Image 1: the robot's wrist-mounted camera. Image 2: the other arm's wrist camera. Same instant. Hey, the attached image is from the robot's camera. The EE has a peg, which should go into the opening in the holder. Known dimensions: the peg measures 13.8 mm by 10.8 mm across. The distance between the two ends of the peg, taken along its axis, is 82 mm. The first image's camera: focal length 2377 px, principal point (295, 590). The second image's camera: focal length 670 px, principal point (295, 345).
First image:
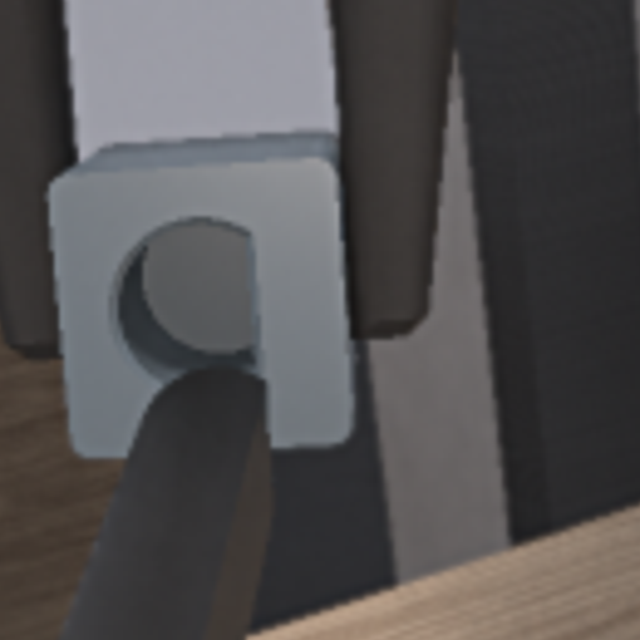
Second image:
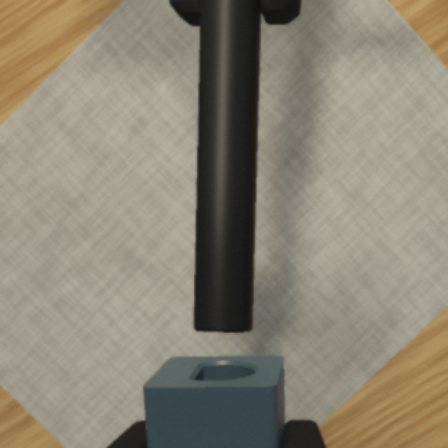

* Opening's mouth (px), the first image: (201, 311)
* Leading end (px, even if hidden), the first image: (222, 445)
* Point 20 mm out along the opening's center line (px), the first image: (182, 350)
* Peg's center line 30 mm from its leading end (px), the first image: (180, 595)
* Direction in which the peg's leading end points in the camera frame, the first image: [0.07, -0.40, 0.91]
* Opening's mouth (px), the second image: (218, 370)
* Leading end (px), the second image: (218, 330)
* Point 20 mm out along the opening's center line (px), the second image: (213, 264)
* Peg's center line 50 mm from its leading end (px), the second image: (224, 79)
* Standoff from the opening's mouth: 6 mm
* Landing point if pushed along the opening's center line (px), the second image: (219, 357)
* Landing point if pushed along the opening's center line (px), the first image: (226, 432)

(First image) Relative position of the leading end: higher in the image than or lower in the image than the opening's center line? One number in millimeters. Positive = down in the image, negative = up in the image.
10

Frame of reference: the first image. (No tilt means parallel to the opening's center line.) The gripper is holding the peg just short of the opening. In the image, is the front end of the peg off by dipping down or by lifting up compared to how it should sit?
up

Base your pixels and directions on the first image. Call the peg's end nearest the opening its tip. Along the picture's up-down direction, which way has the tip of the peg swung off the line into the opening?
Upward

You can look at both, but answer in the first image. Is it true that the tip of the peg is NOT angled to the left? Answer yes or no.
yes

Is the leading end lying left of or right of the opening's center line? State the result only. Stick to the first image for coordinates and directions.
Right

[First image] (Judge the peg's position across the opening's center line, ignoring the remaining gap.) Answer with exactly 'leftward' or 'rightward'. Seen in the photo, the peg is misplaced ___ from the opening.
rightward

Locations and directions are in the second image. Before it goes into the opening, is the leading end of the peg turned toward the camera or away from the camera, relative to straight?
toward

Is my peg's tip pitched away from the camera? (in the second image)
No.
